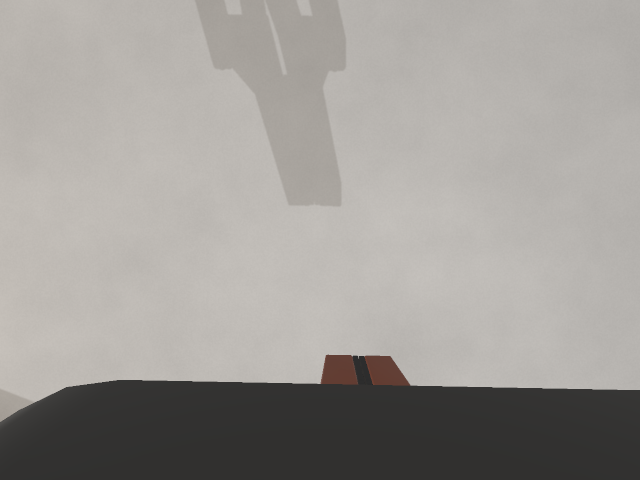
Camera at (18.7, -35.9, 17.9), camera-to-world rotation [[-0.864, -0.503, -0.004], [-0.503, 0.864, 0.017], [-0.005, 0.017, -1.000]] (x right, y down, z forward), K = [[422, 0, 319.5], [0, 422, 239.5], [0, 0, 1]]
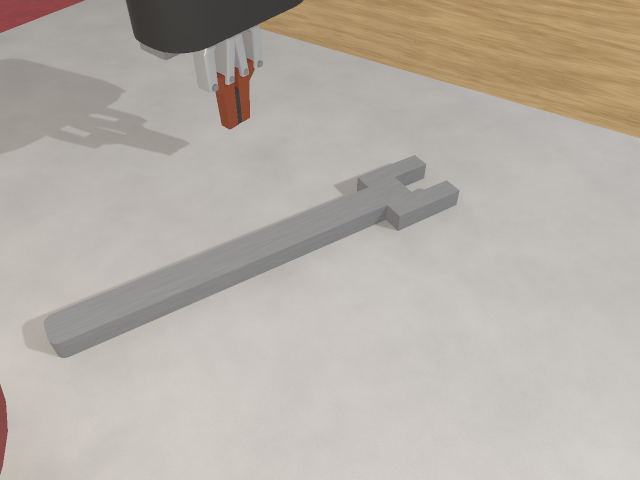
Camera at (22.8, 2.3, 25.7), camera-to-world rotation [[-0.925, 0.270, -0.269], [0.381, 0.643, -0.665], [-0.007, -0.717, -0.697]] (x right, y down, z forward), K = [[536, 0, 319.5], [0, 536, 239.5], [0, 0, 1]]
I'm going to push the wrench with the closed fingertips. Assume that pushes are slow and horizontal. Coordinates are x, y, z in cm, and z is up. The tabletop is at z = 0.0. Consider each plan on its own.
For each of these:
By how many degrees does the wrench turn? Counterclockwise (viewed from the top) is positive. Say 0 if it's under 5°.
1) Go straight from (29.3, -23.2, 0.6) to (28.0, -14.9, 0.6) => 20
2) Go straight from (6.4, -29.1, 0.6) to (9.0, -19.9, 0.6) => -21
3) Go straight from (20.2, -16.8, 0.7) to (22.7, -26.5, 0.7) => -28
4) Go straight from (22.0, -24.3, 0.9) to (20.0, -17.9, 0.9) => 21
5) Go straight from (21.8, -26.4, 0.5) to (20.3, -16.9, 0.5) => 25
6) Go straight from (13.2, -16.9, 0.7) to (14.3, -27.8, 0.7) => 24
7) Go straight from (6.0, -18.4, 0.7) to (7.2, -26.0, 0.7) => 19
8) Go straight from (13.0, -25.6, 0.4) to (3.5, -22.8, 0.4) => -16
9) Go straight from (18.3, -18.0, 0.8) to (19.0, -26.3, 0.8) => -28
